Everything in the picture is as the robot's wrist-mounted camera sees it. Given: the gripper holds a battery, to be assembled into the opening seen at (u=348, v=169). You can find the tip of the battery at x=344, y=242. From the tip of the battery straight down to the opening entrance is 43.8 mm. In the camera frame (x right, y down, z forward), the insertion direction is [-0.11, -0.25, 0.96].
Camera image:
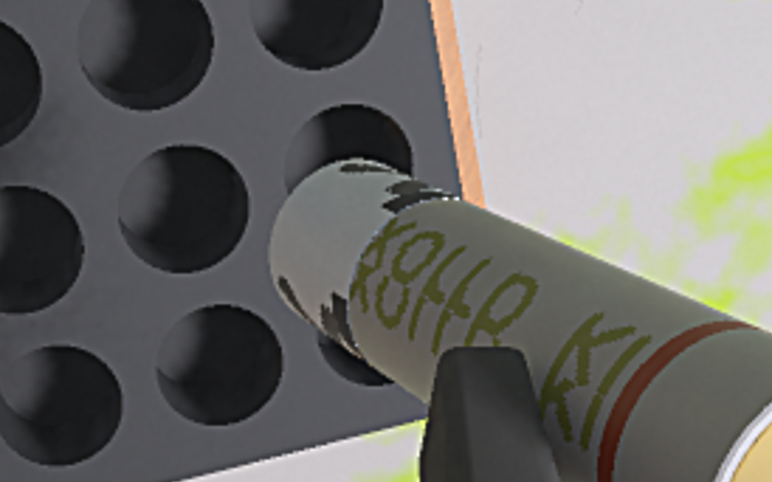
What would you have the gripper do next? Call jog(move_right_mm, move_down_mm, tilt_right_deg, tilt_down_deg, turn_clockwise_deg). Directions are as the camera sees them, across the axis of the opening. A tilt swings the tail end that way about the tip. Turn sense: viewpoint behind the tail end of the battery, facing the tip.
jog(10.7, 3.2, -16, -2, 0)
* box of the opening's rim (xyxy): [283, 104, 413, 232]
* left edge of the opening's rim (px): x=283, y=170
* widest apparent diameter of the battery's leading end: 171 px
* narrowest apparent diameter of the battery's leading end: 143 px
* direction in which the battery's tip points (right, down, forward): [-0.38, -0.26, 0.89]
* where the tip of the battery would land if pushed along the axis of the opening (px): x=257, y=143
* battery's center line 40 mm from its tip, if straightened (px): x=505, y=426
